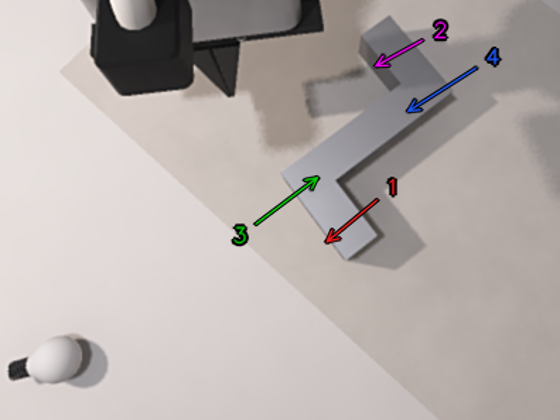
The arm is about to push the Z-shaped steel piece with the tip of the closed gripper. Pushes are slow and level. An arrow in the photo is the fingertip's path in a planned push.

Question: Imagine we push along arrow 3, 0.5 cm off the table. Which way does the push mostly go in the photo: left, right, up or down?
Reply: right

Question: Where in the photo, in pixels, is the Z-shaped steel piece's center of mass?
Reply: (367, 136)

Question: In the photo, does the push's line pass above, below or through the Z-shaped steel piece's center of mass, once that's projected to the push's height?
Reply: Through it

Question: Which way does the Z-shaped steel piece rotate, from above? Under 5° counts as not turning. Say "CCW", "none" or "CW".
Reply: none
